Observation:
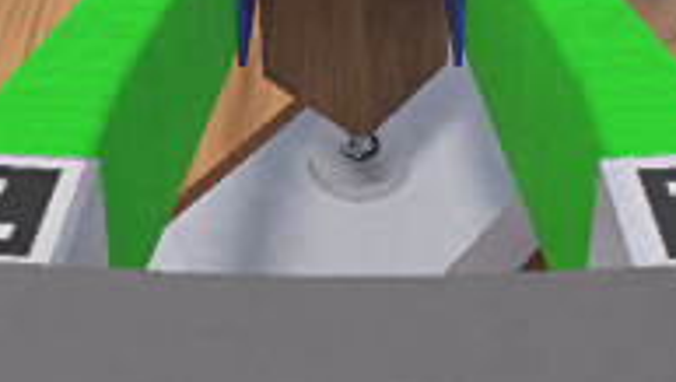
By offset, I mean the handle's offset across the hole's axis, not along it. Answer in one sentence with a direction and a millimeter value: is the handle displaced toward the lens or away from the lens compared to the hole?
It is displaced 1 mm toward the lens.
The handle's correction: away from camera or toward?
Away from the camera.
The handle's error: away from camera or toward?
Toward the camera.
